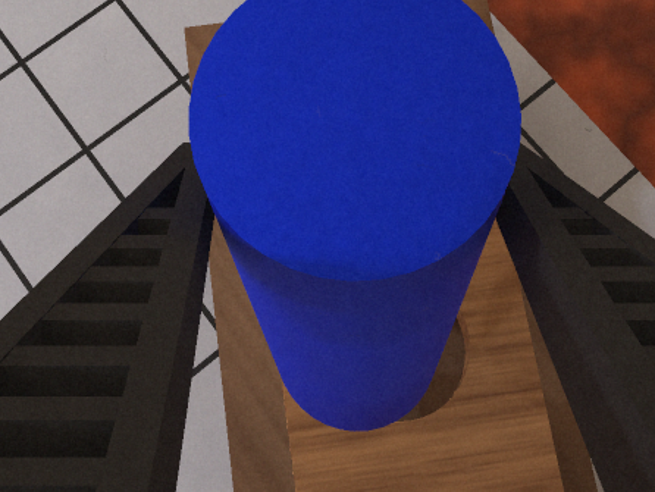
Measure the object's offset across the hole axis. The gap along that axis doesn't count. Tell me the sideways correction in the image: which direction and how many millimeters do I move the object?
Right, 9.2 mm
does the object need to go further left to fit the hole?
no
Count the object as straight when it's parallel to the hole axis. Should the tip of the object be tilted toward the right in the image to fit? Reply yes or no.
no
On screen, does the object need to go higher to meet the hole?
Yes
